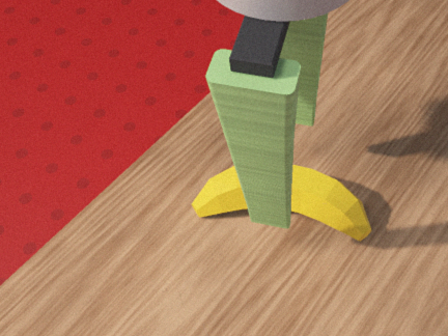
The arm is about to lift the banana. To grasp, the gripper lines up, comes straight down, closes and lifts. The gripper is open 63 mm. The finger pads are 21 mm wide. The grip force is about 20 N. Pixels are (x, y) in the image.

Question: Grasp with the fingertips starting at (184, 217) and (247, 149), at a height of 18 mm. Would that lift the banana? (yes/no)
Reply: no
